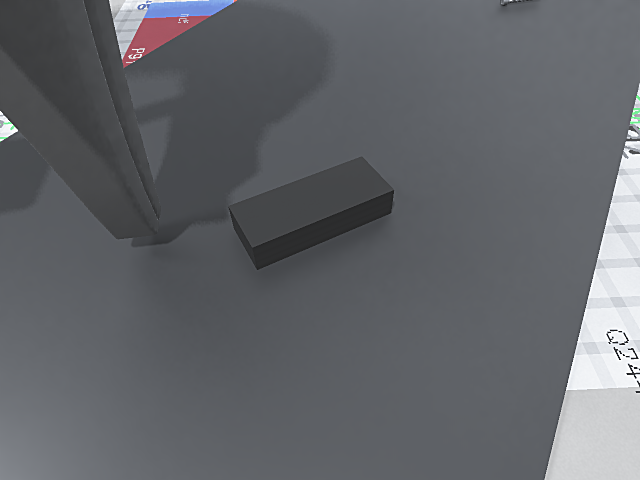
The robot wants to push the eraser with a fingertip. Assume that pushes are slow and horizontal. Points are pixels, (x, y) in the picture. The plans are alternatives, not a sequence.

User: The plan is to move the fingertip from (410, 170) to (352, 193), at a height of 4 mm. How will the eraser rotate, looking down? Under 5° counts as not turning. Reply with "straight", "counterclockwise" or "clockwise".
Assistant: straight

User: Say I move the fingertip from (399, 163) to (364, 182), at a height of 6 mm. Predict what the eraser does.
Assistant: It slides along with almost no turn.

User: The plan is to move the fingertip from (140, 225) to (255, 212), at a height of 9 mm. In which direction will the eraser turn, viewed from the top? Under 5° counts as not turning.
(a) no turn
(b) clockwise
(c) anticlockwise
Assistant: a
